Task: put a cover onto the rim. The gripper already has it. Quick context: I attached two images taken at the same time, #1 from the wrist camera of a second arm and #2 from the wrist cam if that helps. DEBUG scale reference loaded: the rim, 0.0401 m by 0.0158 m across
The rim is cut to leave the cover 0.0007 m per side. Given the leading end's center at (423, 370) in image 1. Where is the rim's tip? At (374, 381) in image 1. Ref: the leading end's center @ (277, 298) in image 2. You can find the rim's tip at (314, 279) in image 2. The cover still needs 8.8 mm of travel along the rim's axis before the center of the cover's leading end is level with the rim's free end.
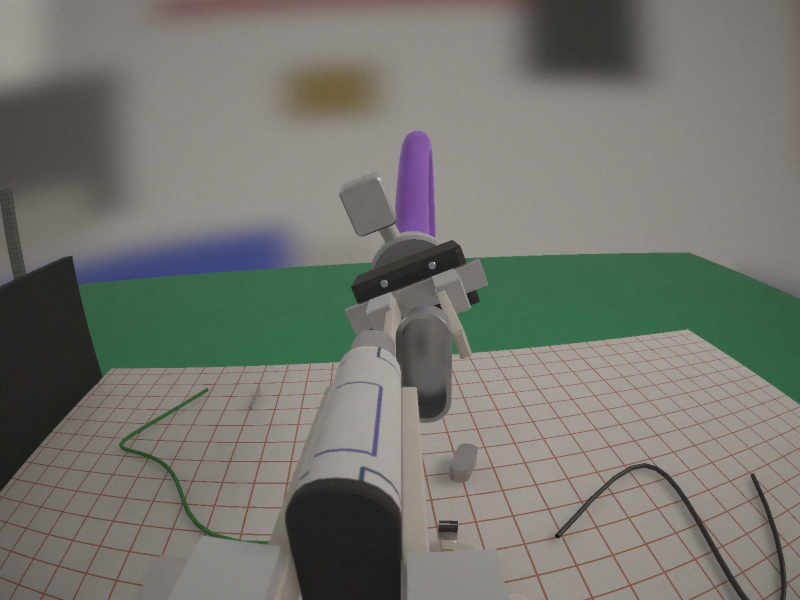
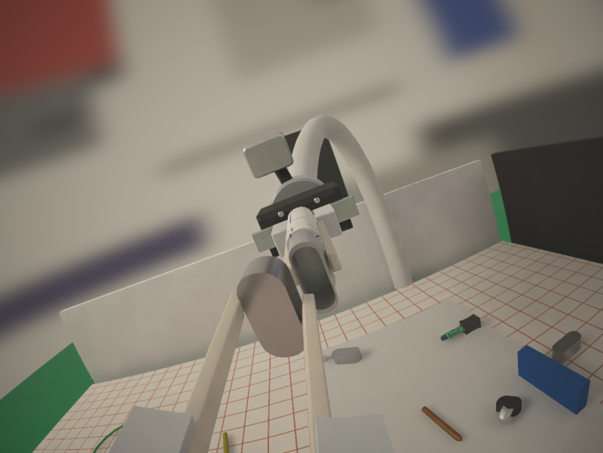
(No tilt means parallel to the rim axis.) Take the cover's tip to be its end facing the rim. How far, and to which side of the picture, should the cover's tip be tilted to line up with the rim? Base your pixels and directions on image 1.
7° to the right
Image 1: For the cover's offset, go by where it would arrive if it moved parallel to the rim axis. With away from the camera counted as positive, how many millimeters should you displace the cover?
1 mm
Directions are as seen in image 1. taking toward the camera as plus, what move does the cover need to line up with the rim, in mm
-1 mm
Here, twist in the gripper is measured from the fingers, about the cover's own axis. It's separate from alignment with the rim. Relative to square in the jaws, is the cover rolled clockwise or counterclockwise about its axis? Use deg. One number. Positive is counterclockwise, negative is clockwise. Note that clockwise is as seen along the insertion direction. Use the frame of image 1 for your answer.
19
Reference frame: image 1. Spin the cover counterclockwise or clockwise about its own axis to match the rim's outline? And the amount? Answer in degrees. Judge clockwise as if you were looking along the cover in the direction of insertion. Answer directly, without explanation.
2° counterclockwise
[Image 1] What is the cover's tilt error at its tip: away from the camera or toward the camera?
The tip is off by 4° toward the camera.
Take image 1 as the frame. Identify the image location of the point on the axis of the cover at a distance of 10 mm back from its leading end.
(425, 362)
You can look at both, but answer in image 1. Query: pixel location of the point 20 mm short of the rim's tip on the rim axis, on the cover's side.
(377, 361)
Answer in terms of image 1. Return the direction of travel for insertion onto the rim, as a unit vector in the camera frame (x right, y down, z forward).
[0.00, 0.22, -0.97]
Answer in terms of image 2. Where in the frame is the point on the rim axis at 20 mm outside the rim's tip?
(317, 296)
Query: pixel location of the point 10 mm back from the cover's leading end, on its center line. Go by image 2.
(274, 310)
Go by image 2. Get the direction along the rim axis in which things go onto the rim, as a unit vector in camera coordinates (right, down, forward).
[-0.03, -0.22, 0.98]
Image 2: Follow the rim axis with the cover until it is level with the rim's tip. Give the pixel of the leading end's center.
(278, 290)
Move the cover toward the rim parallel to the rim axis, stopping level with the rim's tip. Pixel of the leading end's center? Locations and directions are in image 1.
(425, 379)
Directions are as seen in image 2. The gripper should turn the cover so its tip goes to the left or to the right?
So the tip goes to the left.
